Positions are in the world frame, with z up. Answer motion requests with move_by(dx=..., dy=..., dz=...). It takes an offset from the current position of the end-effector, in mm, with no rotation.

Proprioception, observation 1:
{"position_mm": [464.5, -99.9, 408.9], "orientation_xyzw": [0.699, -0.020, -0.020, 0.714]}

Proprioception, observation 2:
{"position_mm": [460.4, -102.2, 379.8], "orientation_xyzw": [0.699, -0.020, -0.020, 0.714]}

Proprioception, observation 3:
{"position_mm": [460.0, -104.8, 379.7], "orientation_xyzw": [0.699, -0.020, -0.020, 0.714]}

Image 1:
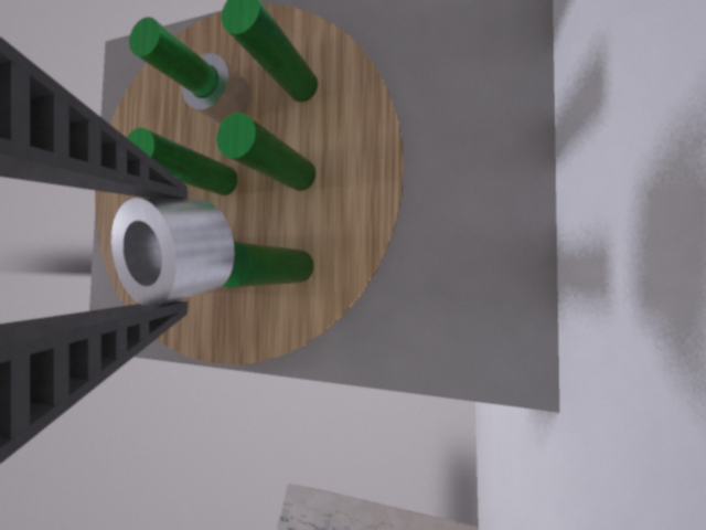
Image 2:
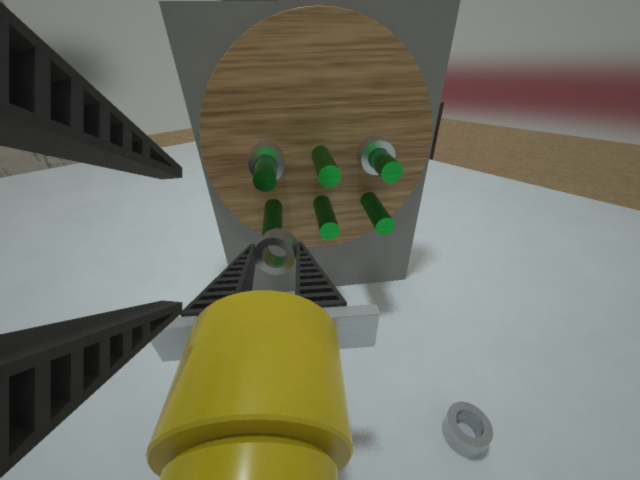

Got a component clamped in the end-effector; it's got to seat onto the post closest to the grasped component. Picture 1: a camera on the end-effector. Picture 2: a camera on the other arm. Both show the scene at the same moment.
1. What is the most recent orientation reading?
[0.699, -0.020, -0.020, 0.714]

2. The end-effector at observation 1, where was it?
[464.5, -99.9, 408.9]
